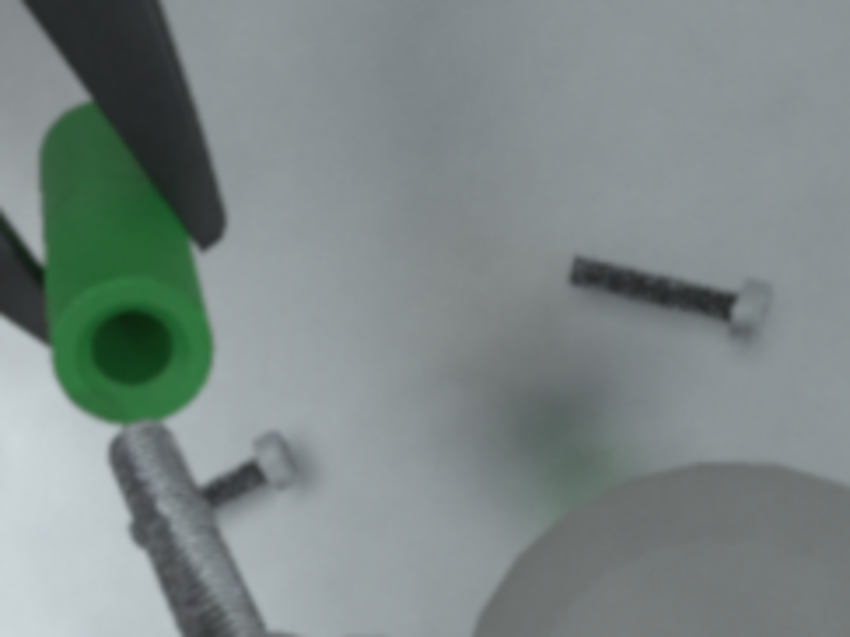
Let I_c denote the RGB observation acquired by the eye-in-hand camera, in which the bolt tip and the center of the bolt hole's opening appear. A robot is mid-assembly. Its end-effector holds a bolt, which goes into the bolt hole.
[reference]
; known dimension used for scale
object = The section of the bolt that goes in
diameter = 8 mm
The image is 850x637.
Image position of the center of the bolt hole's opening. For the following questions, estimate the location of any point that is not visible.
[133, 355]
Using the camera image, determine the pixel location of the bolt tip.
[141, 449]
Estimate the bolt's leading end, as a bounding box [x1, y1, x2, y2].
[107, 419, 175, 479]
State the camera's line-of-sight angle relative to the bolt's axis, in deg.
36.2
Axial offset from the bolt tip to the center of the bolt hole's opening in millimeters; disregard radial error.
15 mm
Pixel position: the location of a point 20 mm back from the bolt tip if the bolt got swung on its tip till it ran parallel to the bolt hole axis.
[155, 549]
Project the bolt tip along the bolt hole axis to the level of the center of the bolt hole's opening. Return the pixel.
[132, 386]
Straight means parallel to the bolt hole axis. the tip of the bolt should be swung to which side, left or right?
right
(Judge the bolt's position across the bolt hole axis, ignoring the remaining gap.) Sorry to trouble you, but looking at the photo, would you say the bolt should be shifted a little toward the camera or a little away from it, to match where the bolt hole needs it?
toward
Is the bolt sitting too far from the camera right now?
Yes
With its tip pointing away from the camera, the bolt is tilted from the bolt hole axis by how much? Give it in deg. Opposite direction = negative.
-5.4
